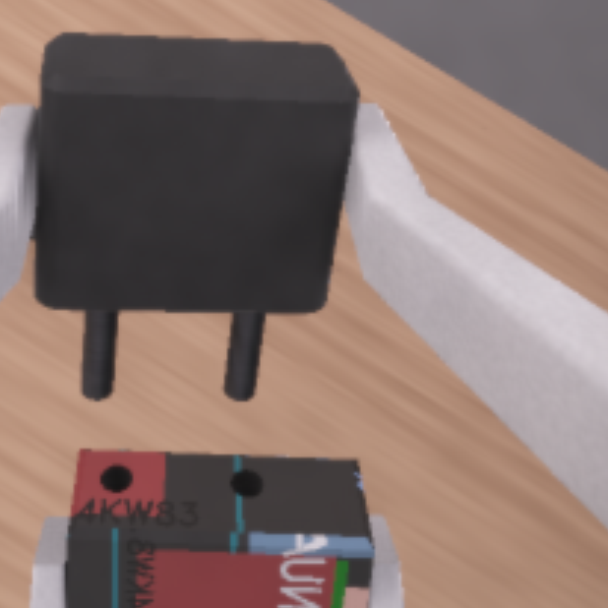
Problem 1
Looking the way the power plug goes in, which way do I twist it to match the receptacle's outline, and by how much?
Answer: Clockwise, 5.1°
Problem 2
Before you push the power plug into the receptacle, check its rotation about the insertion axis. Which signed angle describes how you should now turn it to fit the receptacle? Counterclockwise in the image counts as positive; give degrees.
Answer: -5.1°
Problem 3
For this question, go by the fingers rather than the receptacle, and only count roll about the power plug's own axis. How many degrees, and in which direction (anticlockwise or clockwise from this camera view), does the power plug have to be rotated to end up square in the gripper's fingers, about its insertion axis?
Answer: 4.4°, clockwise
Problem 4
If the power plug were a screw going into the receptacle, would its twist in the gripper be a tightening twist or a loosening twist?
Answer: It would be a loosening twist of 4.4 degrees.
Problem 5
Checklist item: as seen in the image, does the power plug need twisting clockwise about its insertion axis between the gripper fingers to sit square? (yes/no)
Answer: Yes
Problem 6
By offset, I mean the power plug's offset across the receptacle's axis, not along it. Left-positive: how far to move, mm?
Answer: -2 mm
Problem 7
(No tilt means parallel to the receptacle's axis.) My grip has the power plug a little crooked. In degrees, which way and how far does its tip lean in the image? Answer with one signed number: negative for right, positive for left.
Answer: 2.9°
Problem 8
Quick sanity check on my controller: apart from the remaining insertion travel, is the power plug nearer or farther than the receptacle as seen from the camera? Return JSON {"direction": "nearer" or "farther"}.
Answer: {"direction": "nearer"}
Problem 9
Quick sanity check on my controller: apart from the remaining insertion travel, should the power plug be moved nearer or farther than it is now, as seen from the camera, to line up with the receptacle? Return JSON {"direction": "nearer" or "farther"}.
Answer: {"direction": "farther"}
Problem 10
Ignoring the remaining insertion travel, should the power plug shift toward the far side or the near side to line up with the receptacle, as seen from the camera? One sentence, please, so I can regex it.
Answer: It should shift toward the far side.
